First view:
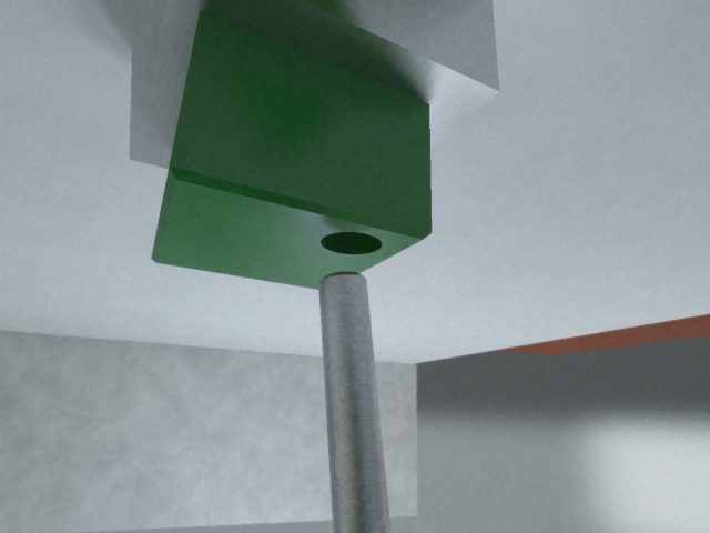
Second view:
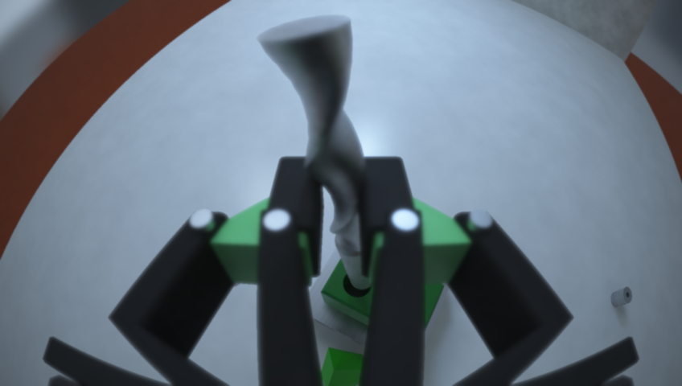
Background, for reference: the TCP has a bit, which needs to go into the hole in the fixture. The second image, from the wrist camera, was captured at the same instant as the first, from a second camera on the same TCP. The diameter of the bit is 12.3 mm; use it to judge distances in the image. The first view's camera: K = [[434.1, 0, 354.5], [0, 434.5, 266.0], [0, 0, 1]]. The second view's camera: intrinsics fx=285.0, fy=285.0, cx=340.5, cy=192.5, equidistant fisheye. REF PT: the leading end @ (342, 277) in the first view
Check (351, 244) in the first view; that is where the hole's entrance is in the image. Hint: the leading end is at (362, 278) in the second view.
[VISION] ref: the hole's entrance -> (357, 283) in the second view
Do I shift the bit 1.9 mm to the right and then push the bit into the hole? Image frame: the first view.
No. Tilt the bit's back end 7° to the left, pivoting on its leading end. Then make that move, and guide it straight in.
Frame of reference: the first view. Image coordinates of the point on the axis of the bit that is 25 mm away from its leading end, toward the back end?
(350, 378)
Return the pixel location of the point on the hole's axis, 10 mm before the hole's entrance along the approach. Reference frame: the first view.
(349, 281)
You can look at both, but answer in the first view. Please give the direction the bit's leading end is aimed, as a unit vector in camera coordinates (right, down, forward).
[-0.08, -0.94, 0.32]
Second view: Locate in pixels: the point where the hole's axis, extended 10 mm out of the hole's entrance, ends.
(358, 279)
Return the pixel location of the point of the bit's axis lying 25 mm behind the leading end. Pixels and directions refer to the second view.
(359, 265)
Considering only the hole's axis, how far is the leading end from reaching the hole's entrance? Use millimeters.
8.9 mm
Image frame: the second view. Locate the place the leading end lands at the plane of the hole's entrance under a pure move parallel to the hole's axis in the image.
(361, 282)
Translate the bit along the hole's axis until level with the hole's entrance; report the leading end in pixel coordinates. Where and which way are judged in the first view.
(343, 244)
